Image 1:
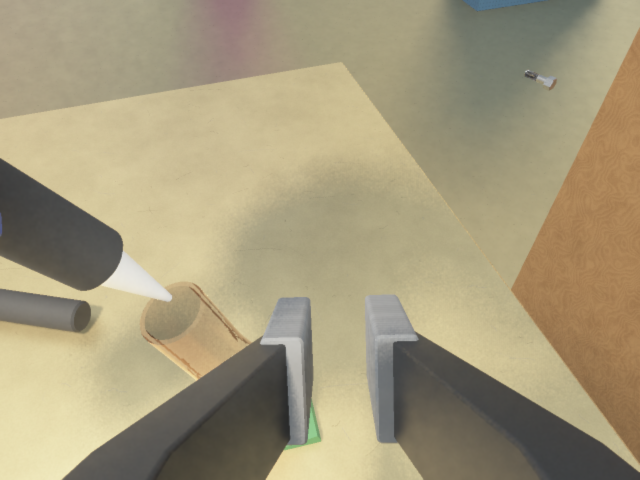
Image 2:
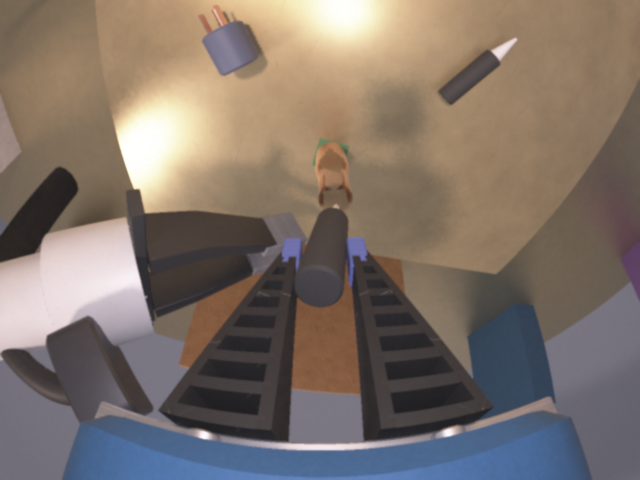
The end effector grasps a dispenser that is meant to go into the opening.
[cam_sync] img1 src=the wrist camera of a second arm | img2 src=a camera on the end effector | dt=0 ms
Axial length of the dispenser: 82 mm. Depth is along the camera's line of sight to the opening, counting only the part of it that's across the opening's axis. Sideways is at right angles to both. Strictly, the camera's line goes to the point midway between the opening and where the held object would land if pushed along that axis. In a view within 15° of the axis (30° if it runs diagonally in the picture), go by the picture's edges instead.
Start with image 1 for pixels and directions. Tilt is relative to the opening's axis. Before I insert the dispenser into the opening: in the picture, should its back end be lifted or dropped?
Lifted
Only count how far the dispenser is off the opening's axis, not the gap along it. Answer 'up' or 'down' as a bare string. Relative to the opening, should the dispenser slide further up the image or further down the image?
down
